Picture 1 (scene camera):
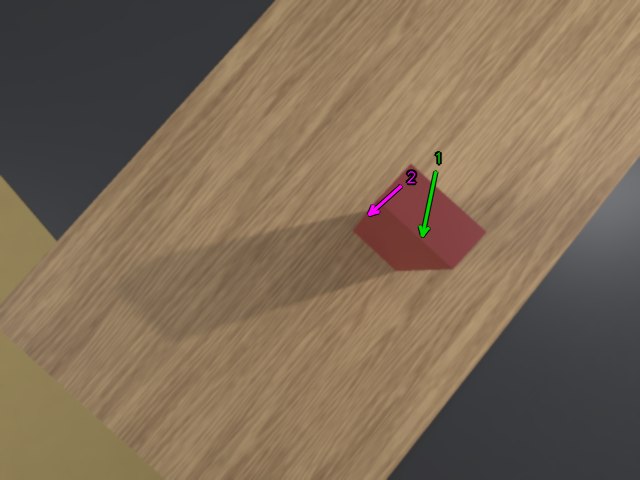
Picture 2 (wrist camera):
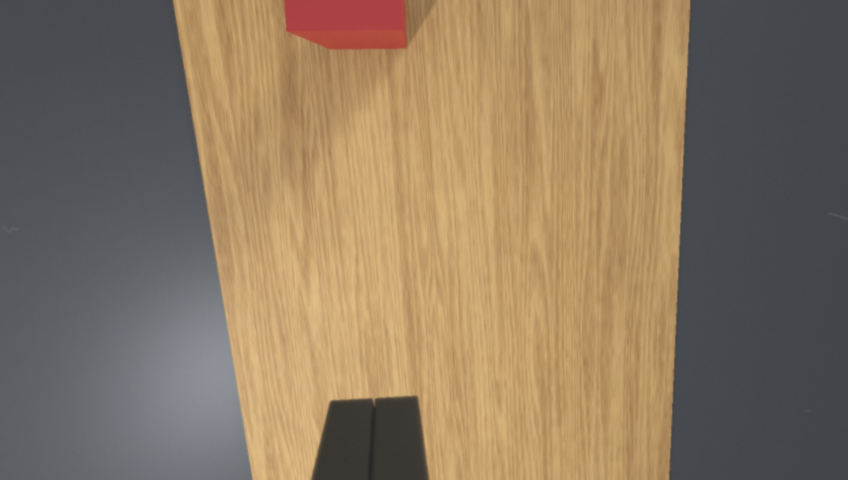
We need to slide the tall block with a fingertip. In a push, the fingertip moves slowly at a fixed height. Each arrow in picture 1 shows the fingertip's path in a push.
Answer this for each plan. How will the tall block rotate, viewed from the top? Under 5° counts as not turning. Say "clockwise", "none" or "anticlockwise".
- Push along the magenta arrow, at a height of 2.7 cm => anticlockwise
